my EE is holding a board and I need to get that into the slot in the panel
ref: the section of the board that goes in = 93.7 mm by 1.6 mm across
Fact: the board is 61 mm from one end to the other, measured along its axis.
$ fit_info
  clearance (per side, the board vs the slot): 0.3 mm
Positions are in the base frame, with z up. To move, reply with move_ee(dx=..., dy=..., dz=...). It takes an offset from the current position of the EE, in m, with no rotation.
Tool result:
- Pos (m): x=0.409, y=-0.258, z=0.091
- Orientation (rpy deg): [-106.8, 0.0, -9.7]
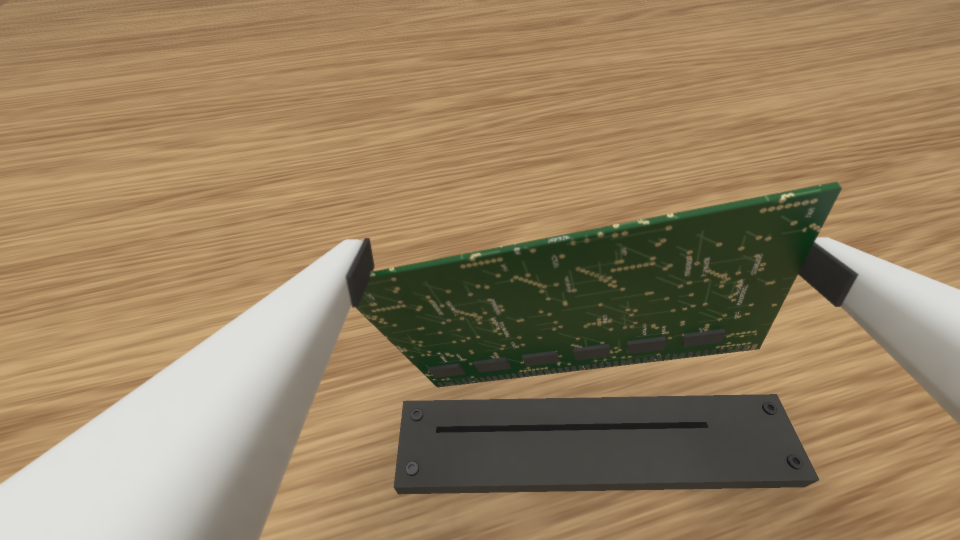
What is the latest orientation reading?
[-106.8, 0.0, -9.7]
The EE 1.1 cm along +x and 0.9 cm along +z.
move_ee(dx=0.011, dy=0.000, dz=0.009)
